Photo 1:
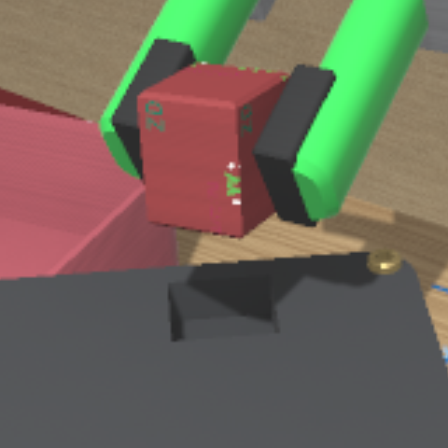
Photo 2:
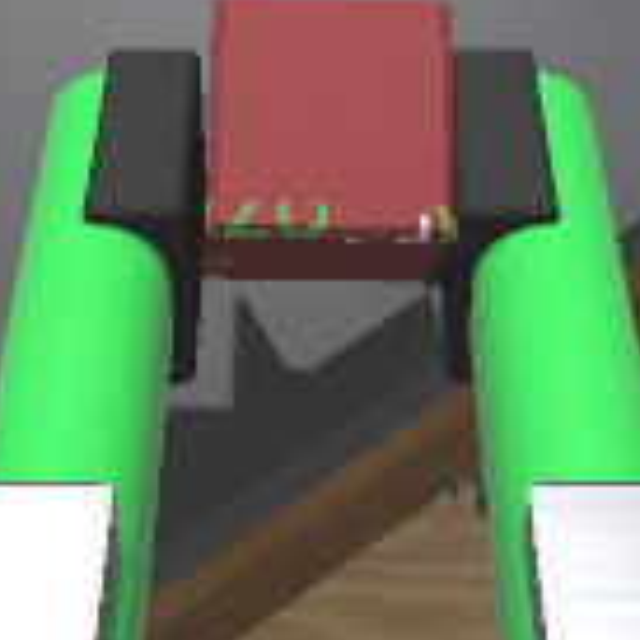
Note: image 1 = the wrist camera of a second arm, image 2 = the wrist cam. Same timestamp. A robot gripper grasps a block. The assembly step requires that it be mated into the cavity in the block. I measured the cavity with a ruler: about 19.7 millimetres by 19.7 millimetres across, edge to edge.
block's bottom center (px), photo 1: [222, 213]
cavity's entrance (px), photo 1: [222, 307]
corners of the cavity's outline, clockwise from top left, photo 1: [167, 282], [270, 274], [280, 333], [171, 341]
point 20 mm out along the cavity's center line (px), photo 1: [217, 212]
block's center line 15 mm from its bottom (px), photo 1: [217, 131]
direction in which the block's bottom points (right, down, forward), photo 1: [0.06, 0.85, 0.53]
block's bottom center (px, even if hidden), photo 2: [311, 174]
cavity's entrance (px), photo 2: [324, 241]
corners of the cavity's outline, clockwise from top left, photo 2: [191, 213], [351, 113], [460, 269], [295, 380]
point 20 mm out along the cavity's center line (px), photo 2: [325, 179]
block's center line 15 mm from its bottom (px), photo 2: [324, 137]
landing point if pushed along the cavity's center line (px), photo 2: [312, 237]
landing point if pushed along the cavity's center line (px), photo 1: [227, 309]
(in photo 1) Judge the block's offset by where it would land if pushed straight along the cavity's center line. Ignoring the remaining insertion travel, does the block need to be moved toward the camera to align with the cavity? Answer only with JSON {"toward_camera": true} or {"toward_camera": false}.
{"toward_camera": false}
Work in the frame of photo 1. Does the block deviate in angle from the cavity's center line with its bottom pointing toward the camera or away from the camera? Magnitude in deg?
8° toward
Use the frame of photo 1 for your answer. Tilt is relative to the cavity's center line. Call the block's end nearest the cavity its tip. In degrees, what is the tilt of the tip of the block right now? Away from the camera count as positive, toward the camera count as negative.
-8°
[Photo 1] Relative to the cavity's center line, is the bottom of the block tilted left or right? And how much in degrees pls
0°
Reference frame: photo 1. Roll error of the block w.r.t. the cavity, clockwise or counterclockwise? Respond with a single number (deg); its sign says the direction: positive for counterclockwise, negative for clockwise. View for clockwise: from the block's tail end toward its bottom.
-33
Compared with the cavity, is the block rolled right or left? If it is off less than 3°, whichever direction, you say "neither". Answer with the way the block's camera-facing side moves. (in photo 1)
left
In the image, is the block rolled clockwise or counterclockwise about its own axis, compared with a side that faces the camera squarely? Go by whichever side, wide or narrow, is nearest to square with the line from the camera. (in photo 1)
clockwise
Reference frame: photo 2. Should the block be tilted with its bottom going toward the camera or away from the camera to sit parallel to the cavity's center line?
toward
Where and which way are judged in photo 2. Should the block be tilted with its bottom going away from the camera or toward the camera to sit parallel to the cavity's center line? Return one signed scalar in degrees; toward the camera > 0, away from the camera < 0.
+7
